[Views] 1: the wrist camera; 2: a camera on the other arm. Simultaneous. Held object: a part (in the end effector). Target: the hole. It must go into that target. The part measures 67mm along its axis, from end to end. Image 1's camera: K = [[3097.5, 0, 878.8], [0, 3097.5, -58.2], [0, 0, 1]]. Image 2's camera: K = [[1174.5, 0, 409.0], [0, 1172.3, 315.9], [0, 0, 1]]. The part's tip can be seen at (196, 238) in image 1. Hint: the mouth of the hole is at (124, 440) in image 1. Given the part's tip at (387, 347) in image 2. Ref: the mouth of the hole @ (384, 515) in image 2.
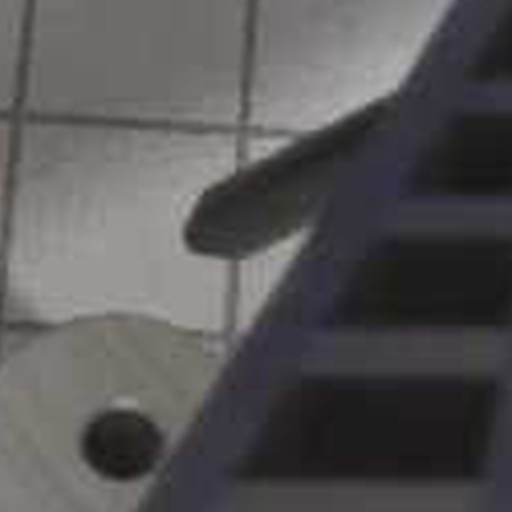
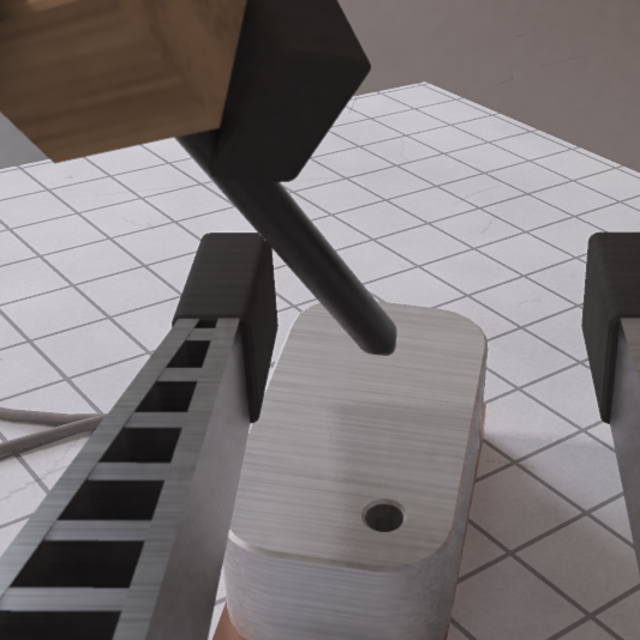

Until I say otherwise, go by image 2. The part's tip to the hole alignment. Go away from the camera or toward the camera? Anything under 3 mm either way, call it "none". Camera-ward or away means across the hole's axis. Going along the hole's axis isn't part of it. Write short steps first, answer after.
Image 2: tip at (387, 347), hole at (384, 515)
Image 1: tip at (196, 238), hole at (124, 440)
Let g be the gap along the axis, d the offset away from image 2's camera, and s the offset to the right in image 2
s ≈ 0.0 mm
In image 2 it looks 19.9 mm out along the axis: 0.69 g + 0.72 d = 19.9
In image 1 it looks 12.7 mm out along the axis: 0.42 g - 0.82 d + 0.39 s = 12.7
Solving: g = 29.3 mm, d = -0.5 mm
Final answer: none
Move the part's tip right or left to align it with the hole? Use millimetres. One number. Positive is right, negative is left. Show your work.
Tip at (387, 347), hole at (384, 515)
Gap along the axis ≈ 29.5 mm
Pushed straight in, it lands at (384, 518)
Its miss has a component of 0.1 px right
Scale that way ≈ 7.37 px/mm
Offset = 0.1 / 7.37 = 0.0 mm
Final answer: 0.0
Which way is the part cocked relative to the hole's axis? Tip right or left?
right
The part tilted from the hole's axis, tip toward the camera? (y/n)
no
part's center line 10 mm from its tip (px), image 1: (308, 182)
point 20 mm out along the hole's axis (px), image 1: (167, 312)
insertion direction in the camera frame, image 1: [-0.33, 0.53, 0.78]
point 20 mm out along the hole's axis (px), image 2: (386, 404)
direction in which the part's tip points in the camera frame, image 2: [0.39, 0.49, 0.78]
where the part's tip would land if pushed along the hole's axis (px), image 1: (129, 434)
